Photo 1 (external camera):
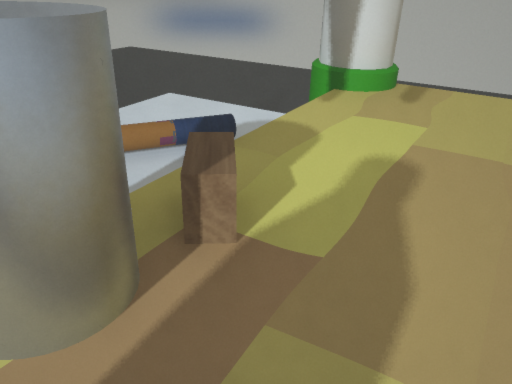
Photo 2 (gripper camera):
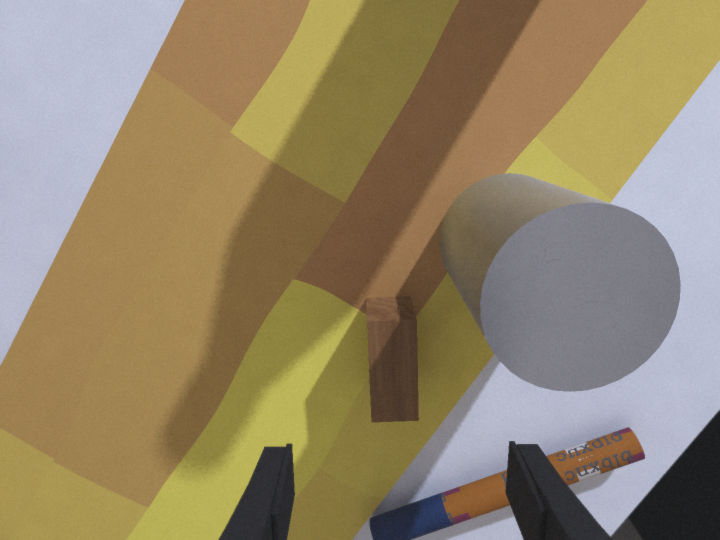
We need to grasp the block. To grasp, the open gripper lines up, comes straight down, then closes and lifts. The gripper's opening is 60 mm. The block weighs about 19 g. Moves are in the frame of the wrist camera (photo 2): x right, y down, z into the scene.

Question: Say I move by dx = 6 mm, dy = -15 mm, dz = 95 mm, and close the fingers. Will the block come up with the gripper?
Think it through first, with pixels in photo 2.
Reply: Open fingertips: (332, 359) and (463, 357)
Their height above the table: 17 mm
Way in: clear.
The fingers overlap it by 14 mm from their tips.
Width at the pads: 20 mm
Once gripped, the pads press on it head-on.
Weight: about 19 g
Center of mass: (391, 357), 0 mm horizontally from the middle of where it's gripped
The pads can hold that.
Answer: Yes.

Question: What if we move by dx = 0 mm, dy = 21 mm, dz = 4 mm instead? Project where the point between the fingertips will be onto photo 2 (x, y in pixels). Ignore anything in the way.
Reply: (399, 533)
